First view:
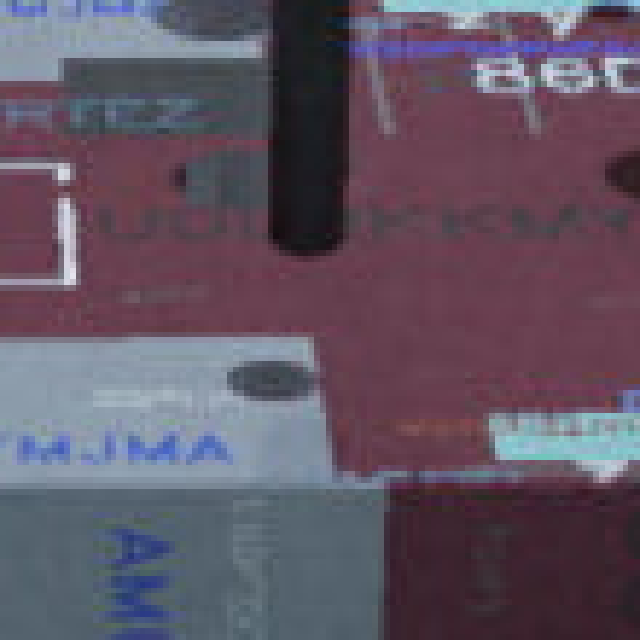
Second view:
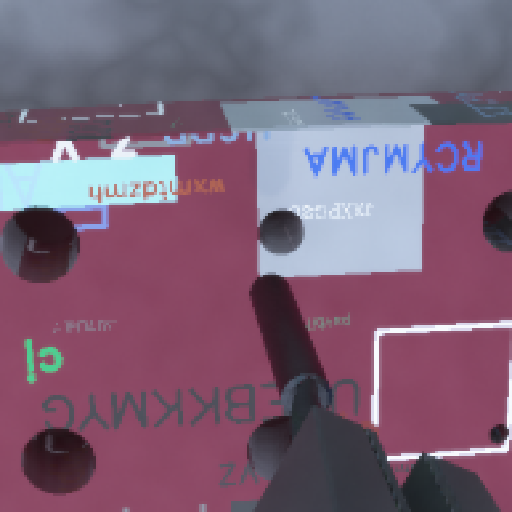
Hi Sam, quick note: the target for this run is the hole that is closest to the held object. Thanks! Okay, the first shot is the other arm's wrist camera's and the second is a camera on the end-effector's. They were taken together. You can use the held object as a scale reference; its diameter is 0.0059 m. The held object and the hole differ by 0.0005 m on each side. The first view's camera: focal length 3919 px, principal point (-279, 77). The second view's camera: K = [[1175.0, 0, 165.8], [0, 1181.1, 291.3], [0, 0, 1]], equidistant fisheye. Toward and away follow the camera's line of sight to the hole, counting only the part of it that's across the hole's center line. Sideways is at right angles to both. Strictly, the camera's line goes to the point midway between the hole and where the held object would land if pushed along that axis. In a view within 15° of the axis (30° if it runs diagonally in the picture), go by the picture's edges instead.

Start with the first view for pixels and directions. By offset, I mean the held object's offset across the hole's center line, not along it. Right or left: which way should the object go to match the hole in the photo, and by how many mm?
Left, 2.3 mm

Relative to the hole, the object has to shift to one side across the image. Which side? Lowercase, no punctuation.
left

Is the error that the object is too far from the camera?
Yes
